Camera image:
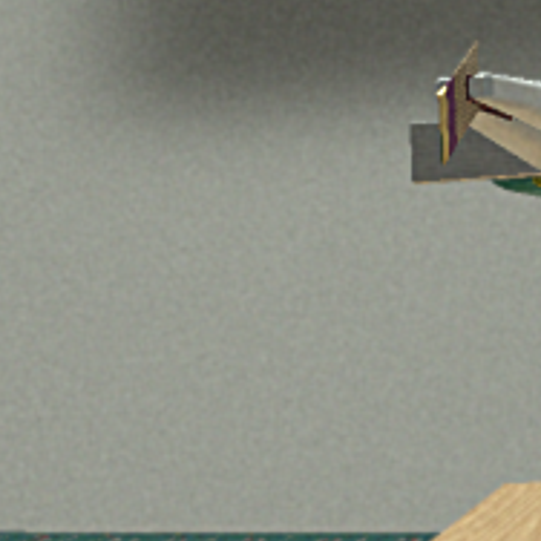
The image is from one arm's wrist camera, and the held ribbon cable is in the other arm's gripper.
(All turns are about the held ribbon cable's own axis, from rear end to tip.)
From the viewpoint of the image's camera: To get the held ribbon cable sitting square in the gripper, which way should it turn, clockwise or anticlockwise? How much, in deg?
anticlockwise, 10°
